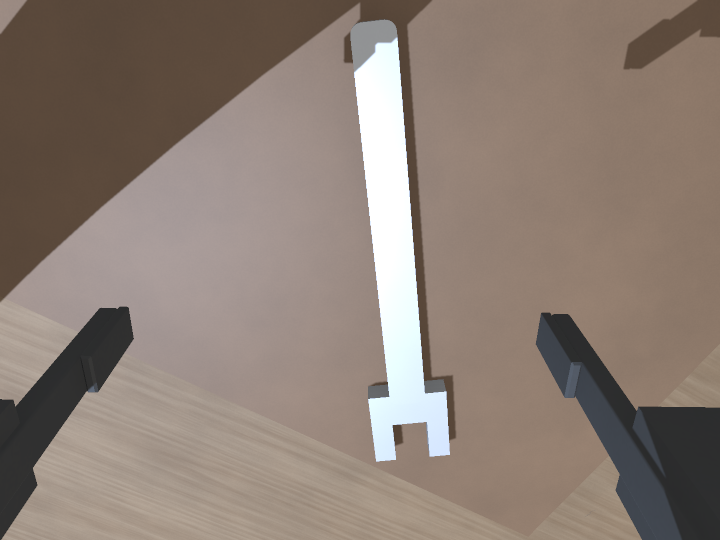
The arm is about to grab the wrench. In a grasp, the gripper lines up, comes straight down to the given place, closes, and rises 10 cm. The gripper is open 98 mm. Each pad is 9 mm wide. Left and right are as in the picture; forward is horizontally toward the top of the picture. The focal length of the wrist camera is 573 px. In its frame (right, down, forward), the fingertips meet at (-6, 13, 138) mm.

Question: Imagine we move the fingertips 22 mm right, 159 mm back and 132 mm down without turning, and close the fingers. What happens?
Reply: It swings in the fingers, since they grip too far from its center of mass.

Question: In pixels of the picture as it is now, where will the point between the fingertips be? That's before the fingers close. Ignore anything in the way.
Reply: (387, 452)

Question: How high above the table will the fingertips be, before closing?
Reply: 4 mm
